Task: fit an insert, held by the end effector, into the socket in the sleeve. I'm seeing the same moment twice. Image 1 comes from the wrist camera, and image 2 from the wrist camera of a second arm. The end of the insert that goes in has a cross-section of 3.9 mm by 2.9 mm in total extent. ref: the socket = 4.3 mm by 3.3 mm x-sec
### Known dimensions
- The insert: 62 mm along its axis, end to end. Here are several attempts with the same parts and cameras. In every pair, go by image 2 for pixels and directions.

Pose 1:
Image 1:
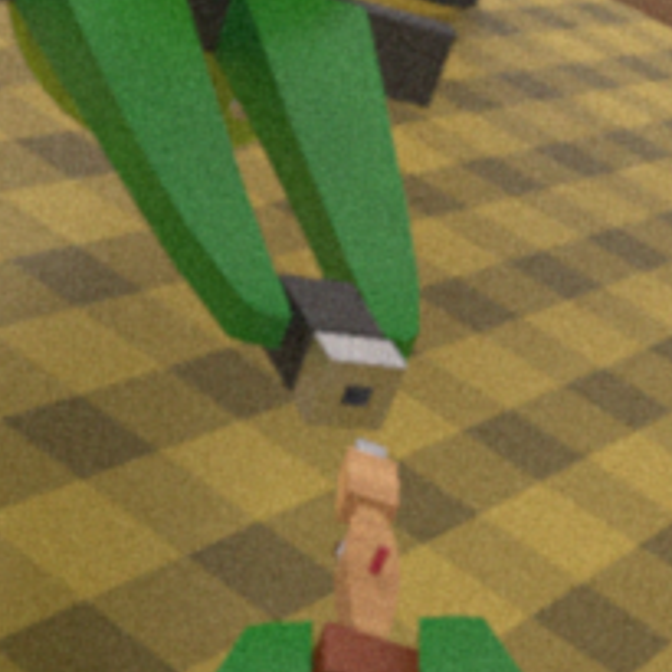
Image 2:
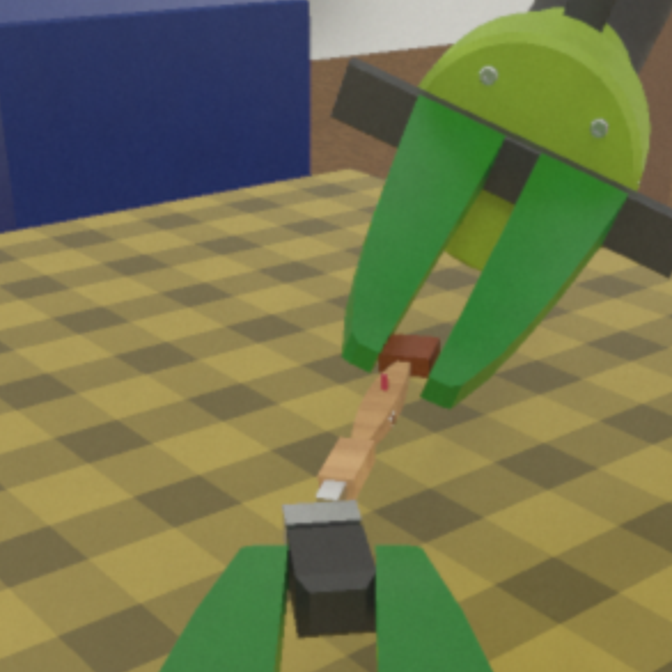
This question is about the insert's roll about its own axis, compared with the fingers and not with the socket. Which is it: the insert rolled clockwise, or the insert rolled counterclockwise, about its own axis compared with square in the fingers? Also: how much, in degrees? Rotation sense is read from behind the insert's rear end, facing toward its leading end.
23 degrees clockwise

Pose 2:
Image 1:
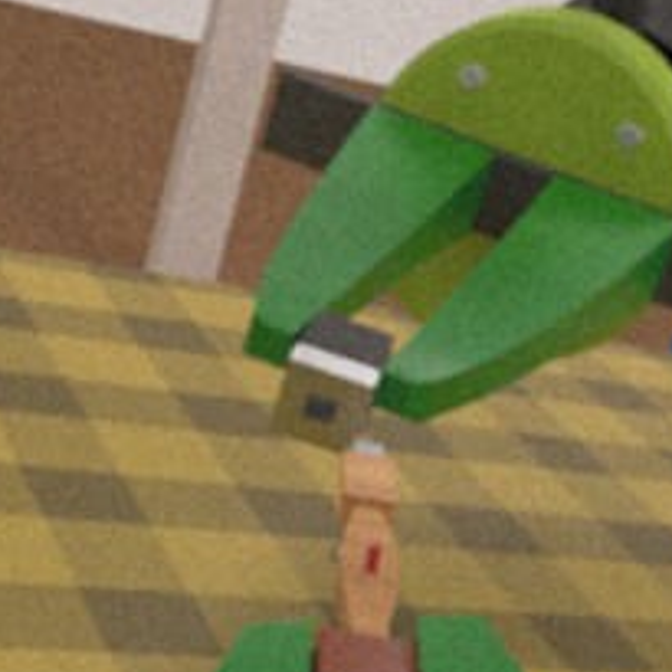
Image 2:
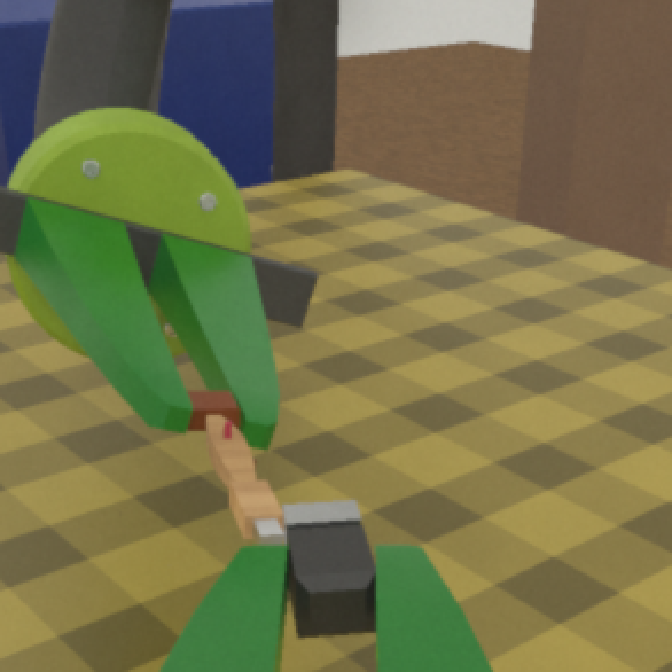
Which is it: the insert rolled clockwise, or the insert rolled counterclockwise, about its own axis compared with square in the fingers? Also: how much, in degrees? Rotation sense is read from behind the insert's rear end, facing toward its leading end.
14 degrees clockwise

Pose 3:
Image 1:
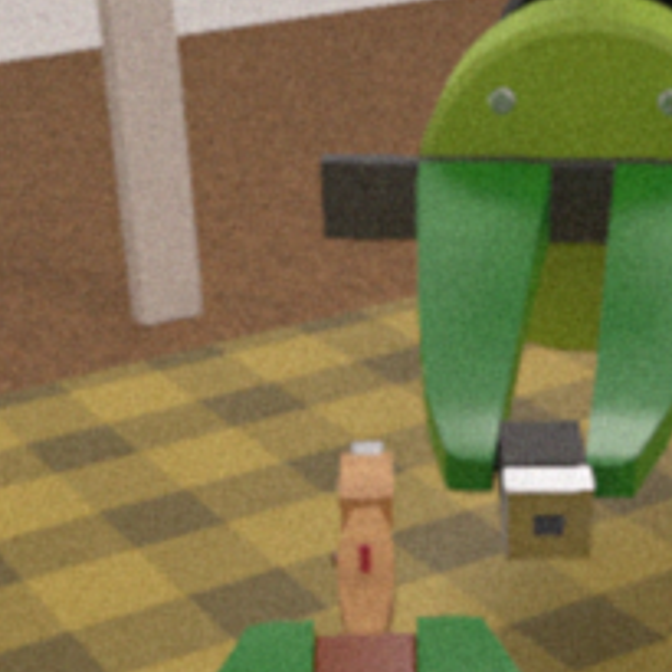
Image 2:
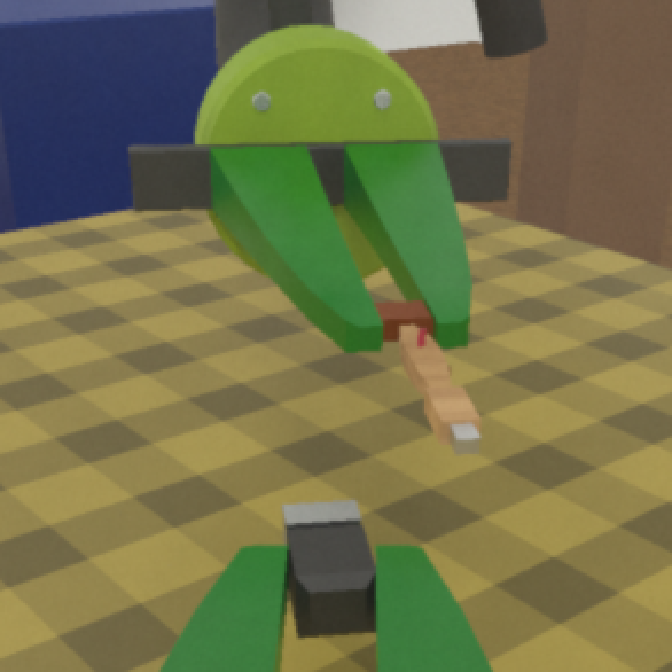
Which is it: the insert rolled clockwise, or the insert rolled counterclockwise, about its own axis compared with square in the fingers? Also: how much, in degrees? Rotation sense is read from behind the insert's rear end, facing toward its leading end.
0 degrees

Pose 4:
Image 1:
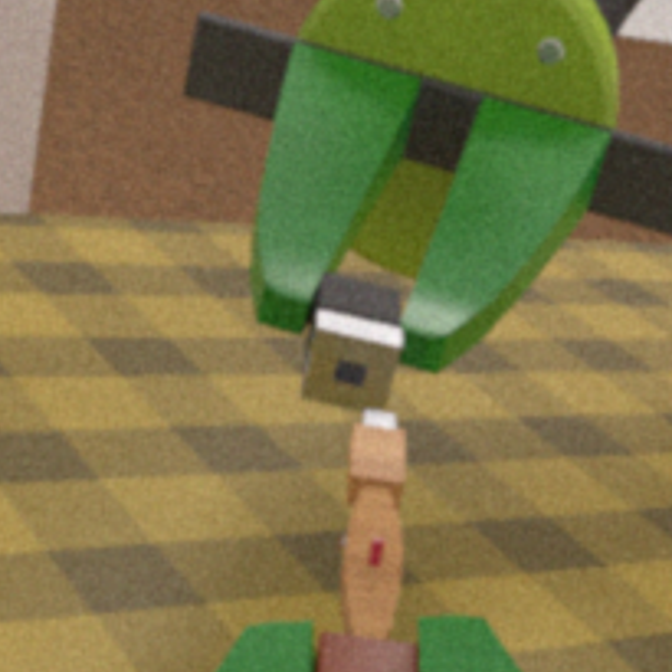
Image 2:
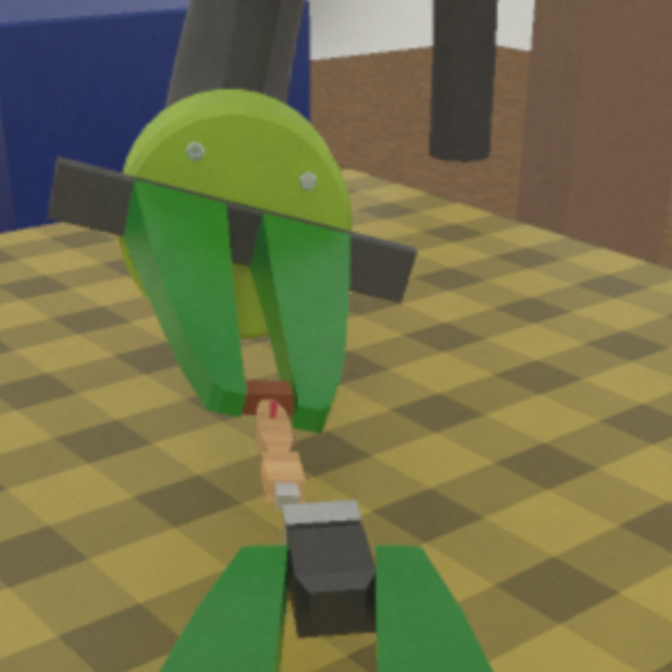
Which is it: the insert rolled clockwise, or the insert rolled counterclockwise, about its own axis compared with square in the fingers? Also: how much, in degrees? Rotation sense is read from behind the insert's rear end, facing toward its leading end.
11 degrees clockwise
